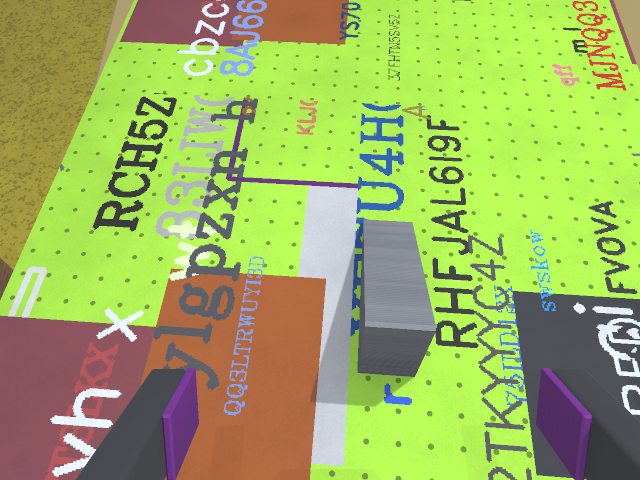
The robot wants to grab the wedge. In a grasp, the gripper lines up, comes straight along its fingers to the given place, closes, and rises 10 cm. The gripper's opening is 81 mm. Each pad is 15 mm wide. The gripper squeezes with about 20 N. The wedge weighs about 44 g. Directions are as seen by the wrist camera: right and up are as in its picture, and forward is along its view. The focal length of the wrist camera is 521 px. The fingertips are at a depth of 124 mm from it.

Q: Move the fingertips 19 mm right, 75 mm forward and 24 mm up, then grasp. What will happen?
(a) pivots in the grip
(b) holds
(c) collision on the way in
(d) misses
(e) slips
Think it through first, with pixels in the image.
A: Open fingertips: [293, 274] and [505, 274]
Their height above the table: 38 mm
Way in: clear.
The fingers overlap it by 19 mm from their tips.
Width at the pads: 24 mm
Once gripped, the pads press on it head-on.
Weight: about 44 g
Center of mass: [390, 299]
The pads can hold that.
Answer: b

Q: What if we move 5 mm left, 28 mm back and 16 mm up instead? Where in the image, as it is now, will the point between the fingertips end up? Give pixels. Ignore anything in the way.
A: [352, 352]

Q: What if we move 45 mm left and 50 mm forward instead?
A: [219, 351]

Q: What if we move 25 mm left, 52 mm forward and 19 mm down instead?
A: [280, 405]
